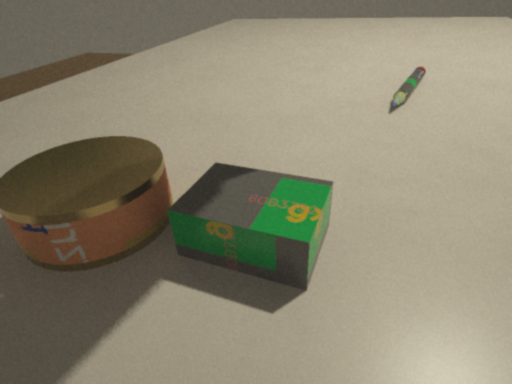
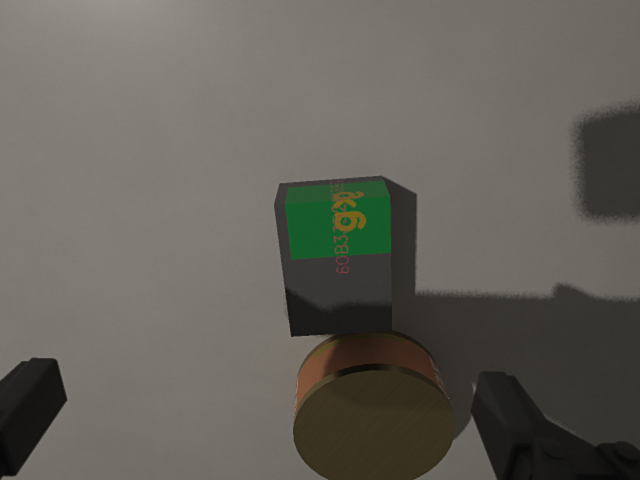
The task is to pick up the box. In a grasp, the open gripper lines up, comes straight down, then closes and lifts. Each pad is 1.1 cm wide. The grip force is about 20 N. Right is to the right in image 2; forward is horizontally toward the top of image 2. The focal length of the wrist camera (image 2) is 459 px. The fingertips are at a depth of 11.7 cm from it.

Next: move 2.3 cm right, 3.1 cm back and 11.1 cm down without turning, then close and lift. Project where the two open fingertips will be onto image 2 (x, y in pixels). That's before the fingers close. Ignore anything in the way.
(236, 273) and (445, 280)

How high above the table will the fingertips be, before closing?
0.9 cm

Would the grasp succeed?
Yes

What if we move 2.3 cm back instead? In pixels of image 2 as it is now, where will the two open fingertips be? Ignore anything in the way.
(83, 444) and (462, 454)

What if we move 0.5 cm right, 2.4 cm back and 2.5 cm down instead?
(136, 384) and (456, 393)
